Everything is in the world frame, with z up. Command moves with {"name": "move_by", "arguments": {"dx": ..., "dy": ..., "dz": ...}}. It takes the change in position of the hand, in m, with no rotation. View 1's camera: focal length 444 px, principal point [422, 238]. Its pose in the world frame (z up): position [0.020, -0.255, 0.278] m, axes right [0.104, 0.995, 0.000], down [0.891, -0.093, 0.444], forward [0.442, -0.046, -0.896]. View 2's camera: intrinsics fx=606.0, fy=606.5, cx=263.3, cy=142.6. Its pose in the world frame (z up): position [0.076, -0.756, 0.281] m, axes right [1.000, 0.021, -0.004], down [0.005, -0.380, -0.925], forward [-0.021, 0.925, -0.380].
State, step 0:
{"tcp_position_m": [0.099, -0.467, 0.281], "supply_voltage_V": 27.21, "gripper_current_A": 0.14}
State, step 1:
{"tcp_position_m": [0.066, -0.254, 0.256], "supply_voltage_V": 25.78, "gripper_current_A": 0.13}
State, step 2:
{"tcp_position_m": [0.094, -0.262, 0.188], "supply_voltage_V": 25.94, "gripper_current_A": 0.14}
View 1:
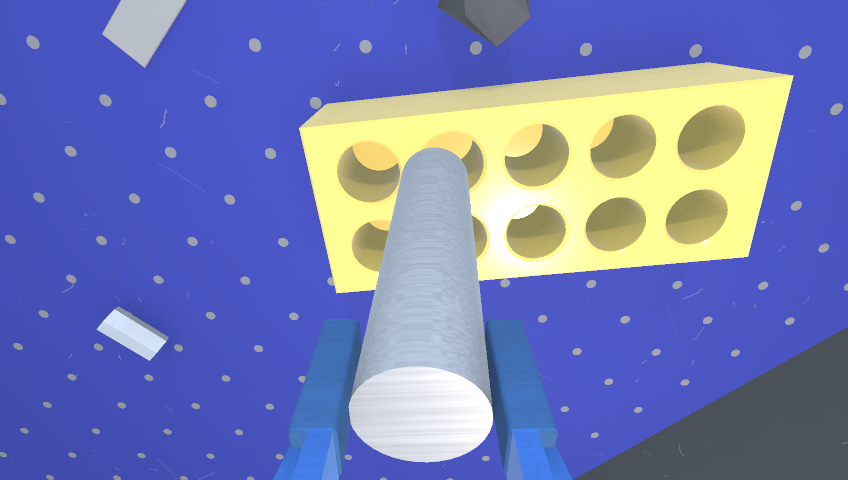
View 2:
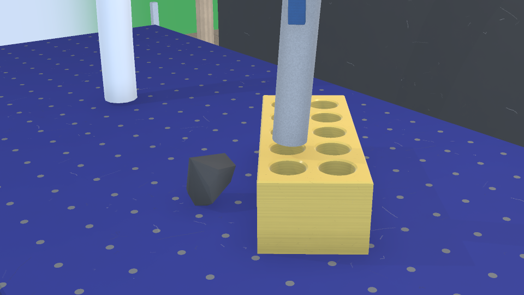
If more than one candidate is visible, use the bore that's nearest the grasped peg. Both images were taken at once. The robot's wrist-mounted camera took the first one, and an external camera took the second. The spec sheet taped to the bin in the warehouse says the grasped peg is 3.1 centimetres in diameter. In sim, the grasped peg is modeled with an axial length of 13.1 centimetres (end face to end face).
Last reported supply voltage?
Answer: 25.94 V

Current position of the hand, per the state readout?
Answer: [0.094, -0.262, 0.188]

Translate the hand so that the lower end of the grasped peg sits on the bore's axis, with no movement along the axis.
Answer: {"name": "move_by", "arguments": {"dx": -0.002, "dy": 0.009, "dz": 0.000}}
